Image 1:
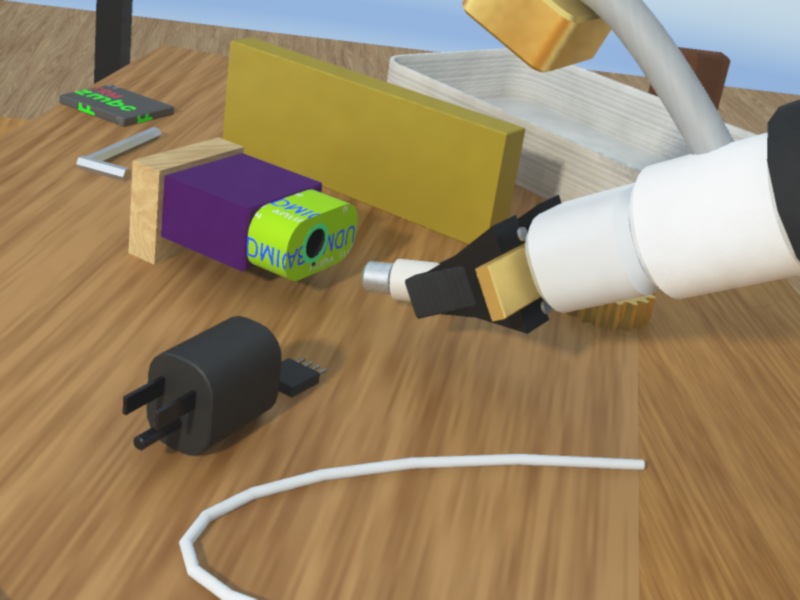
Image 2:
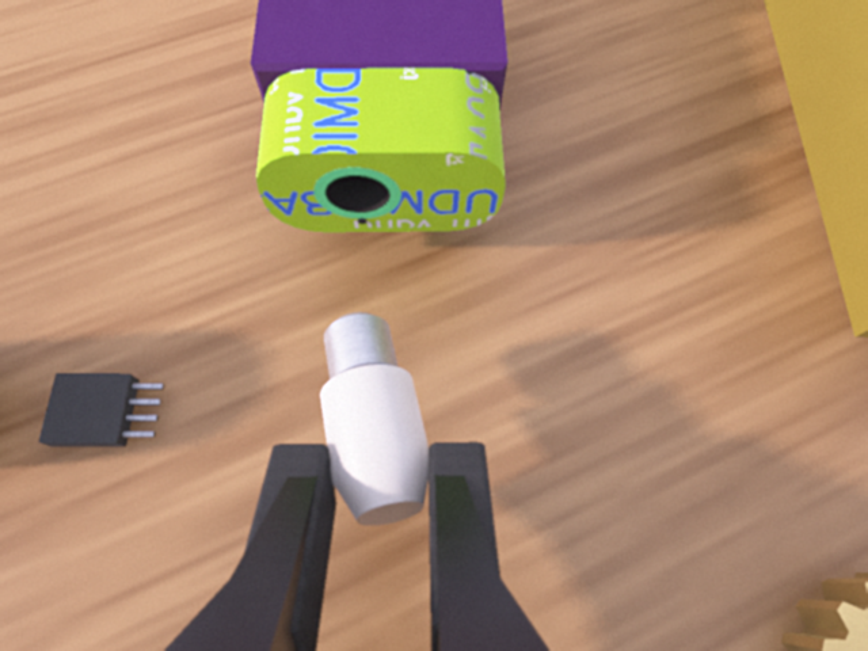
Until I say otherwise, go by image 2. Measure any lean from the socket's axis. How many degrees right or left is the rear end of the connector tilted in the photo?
10° right.

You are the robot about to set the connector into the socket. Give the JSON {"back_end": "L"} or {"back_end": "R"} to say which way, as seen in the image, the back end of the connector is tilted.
{"back_end": "R"}

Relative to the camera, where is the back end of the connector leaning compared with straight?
Toward the camera

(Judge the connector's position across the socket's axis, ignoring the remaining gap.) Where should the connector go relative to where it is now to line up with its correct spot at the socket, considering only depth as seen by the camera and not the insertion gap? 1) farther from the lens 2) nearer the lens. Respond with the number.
2

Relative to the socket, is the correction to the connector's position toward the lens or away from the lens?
Toward the lens
